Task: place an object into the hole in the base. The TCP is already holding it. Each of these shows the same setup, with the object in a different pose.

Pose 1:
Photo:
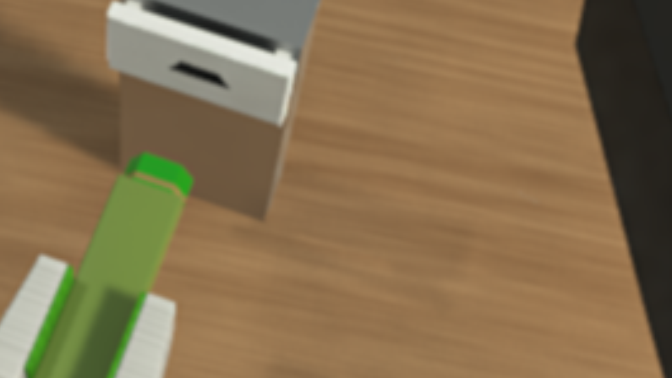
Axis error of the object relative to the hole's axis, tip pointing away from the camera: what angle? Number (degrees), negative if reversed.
0
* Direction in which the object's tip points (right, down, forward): [0.32, -0.78, 0.53]

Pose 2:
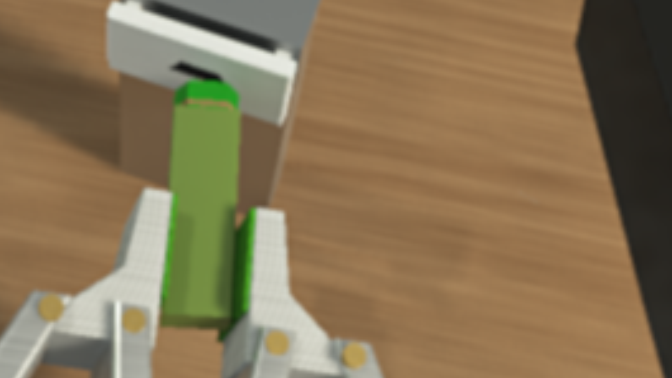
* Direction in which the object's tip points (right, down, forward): [0.03, -0.84, 0.54]

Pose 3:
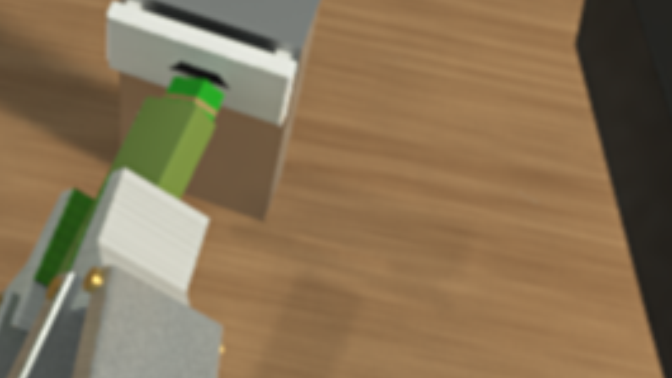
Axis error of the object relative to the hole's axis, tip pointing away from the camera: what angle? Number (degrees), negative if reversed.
-2
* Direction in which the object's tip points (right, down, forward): [0.39, -0.78, 0.50]

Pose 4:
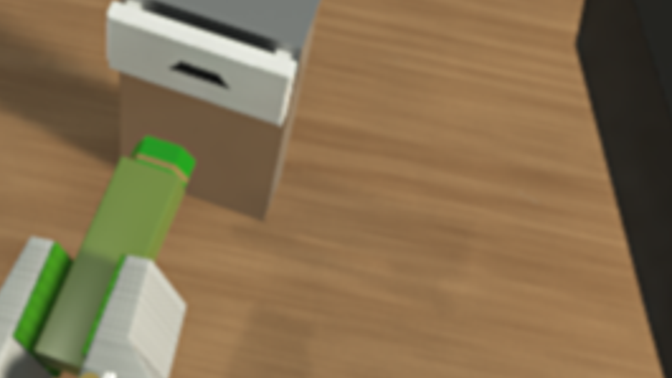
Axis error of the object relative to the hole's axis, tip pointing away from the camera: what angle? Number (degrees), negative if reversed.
-2
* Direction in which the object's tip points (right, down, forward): [0.35, -0.79, 0.50]

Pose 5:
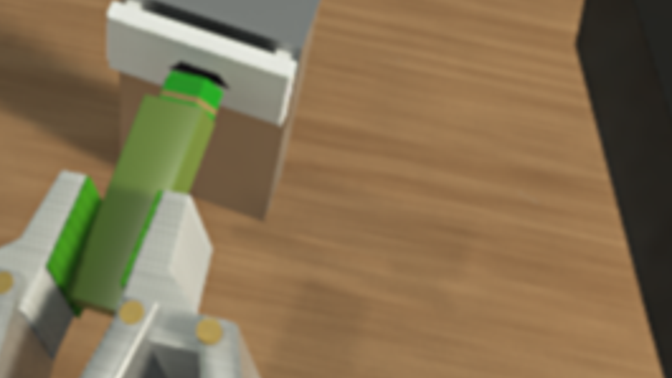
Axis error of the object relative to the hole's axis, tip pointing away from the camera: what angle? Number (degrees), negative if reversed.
-8
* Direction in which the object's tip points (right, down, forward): [0.33, -0.85, 0.42]

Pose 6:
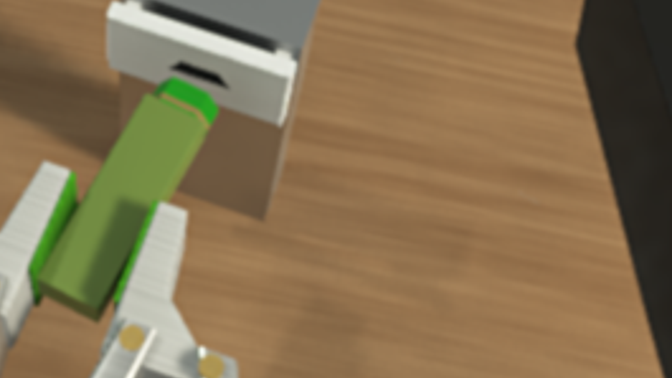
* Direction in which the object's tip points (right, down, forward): [0.44, -0.73, 0.52]
